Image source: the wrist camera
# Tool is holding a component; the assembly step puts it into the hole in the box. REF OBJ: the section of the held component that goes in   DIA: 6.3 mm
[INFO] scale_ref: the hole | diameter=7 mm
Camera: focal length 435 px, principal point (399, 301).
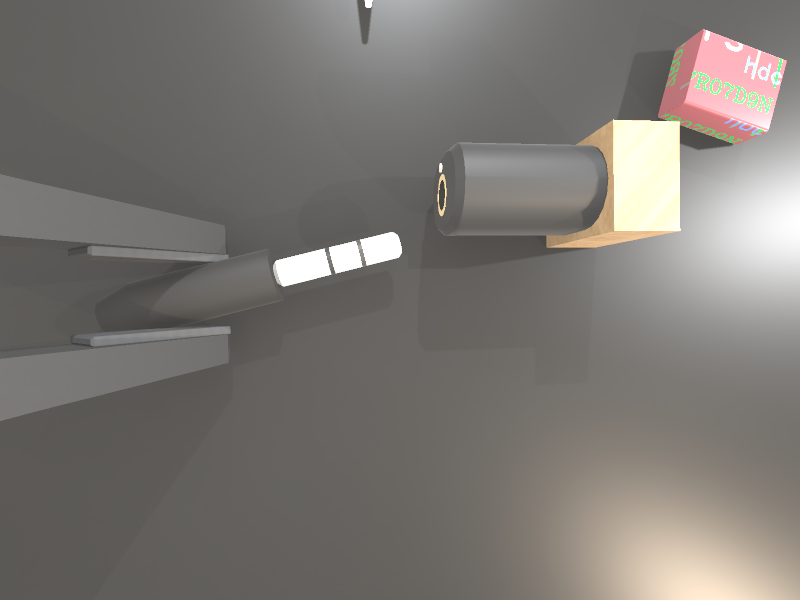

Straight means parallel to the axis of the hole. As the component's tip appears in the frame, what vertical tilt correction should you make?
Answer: Tip tilted down
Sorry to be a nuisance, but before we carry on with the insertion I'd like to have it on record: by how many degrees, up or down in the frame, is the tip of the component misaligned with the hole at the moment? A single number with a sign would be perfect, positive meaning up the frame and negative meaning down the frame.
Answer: +13.4°
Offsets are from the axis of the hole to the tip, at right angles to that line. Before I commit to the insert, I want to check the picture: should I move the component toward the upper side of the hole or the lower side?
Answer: Move it toward the upper side in the picture.
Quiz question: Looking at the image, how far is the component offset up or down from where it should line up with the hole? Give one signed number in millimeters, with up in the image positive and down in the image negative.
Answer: -11 mm
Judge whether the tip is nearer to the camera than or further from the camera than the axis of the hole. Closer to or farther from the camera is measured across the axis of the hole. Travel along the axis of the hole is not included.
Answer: further
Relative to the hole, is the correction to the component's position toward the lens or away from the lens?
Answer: Toward the lens
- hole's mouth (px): (441, 195)
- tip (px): (399, 243)
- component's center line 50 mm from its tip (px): (189, 296)
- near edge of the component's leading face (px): (400, 244)
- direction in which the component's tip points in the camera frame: [0.96, -0.25, 0.09]
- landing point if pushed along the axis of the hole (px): (438, 243)
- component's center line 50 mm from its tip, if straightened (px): (181, 245)
